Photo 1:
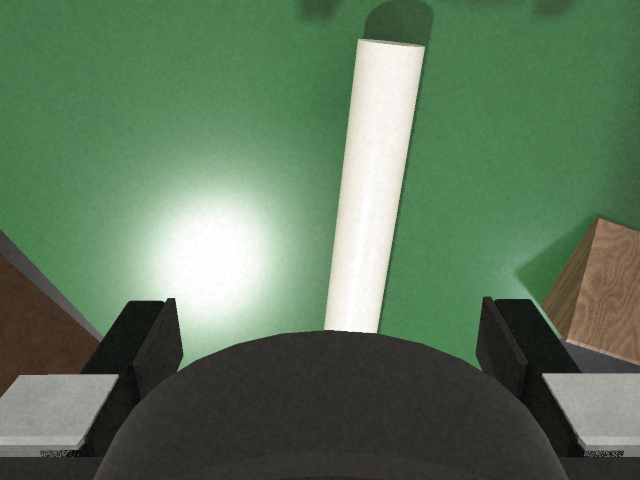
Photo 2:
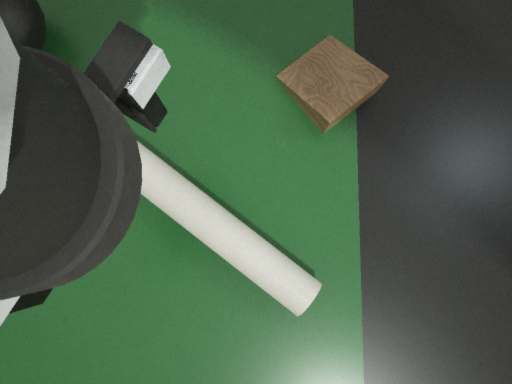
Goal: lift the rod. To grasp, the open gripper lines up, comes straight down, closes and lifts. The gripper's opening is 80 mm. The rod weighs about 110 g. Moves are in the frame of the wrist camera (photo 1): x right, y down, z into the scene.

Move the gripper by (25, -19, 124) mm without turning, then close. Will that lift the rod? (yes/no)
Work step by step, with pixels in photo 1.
Open fingertips: (294, 248) and (451, 247)
Their height above the table: 14 mm
Way in: clear.
The fingers overlap it by 15 mm from their tips.
Width at the pads: 30 mm
Once gripped, the pads press on it about 5° from head-on.
Weight: about 110 g
Center of mass: (362, 247), 1 mm horizontally from the middle of where it's gripped
The pads can hold that.
Answer: yes
